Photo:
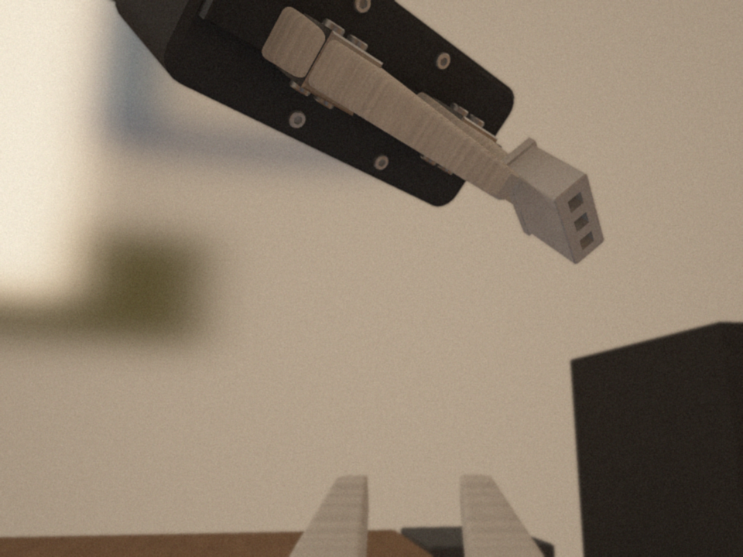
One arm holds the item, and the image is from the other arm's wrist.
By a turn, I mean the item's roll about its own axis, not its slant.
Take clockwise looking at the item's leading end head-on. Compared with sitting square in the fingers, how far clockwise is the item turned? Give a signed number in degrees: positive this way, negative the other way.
26
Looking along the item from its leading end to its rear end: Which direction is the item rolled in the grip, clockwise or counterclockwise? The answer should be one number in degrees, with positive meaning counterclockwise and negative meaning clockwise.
-26
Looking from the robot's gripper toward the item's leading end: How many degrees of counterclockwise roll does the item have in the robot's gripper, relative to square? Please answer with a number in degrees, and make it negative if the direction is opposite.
26
